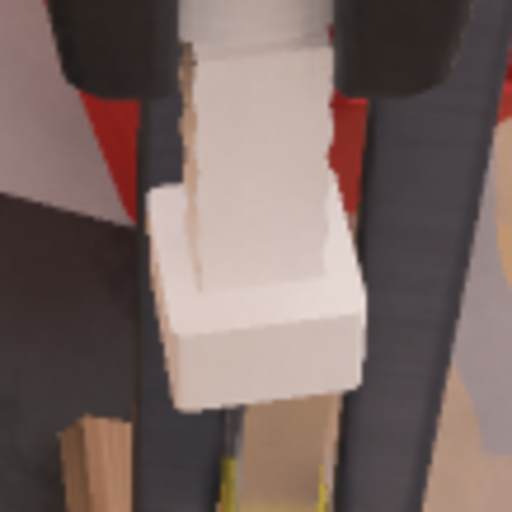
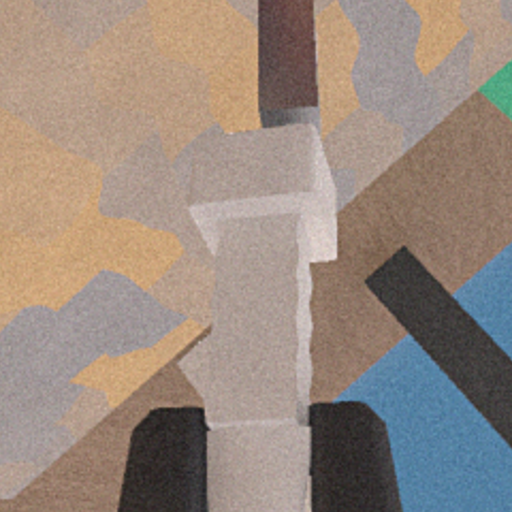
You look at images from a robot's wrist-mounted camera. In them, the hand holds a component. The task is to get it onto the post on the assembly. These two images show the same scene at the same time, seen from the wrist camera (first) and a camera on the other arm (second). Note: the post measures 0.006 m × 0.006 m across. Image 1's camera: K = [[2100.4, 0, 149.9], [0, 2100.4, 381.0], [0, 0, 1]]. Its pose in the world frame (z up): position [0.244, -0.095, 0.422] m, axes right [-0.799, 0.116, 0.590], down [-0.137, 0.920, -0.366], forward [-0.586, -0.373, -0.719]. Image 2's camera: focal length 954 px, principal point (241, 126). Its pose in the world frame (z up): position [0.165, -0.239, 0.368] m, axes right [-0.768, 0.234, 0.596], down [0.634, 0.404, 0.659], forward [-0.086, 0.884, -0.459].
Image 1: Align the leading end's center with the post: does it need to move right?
yes
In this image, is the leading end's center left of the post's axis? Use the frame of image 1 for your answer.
yes
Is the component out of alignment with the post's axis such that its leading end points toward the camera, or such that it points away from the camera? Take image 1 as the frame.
toward
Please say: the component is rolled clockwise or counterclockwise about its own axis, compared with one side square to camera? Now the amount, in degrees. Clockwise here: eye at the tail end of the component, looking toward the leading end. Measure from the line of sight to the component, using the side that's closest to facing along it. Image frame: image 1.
counterclockwise, 10°
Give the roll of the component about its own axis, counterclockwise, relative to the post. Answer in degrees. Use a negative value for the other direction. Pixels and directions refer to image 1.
8
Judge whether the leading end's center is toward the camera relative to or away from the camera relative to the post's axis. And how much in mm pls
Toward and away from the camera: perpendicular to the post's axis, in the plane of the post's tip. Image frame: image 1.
toward, 3.2 mm
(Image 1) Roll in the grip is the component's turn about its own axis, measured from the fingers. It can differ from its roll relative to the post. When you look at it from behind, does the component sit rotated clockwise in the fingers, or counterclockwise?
counterclockwise
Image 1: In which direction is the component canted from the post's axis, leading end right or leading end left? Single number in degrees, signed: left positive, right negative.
-2
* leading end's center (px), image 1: (254, 329)
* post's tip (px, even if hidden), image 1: (291, 314)
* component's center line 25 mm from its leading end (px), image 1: (255, 62)
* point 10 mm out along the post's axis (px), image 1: (298, 228)
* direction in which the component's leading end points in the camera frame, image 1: [0.04, 0.59, 0.80]
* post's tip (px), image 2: (290, 125)
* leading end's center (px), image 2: (267, 164)
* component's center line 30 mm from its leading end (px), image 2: (257, 452)
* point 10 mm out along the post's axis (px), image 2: (293, 210)
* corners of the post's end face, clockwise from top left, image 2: (258, 110), (318, 106), (321, 139), (264, 143)
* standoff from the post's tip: 2.7 mm
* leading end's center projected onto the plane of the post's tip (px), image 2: (267, 142)
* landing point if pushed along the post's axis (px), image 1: (252, 351)
